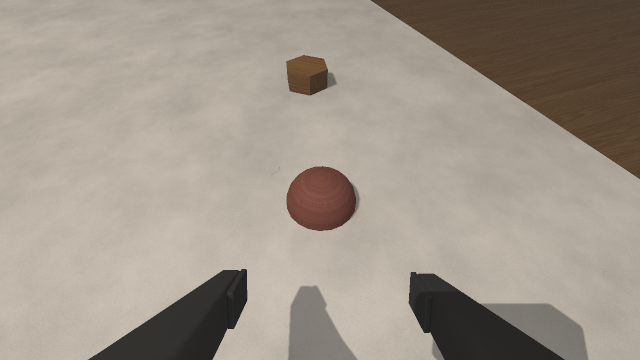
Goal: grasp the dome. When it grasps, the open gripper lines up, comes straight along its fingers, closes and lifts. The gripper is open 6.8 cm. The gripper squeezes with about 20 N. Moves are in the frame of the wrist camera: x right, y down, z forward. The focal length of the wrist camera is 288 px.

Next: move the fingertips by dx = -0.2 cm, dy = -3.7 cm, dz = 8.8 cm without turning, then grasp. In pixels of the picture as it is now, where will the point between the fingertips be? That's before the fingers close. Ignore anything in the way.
[322, 189]

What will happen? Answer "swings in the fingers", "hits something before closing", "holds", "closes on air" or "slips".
holds

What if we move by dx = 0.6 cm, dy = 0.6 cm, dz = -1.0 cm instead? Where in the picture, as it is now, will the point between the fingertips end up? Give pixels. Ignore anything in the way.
[343, 310]

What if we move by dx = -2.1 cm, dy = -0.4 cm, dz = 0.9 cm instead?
[281, 269]

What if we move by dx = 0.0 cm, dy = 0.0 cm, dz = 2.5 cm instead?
[326, 267]

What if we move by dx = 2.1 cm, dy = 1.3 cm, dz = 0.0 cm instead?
[379, 317]

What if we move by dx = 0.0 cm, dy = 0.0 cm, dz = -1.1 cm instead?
[328, 296]

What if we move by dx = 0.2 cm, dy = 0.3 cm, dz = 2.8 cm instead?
[330, 272]

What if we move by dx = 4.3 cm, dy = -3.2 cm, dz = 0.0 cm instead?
[430, 209]
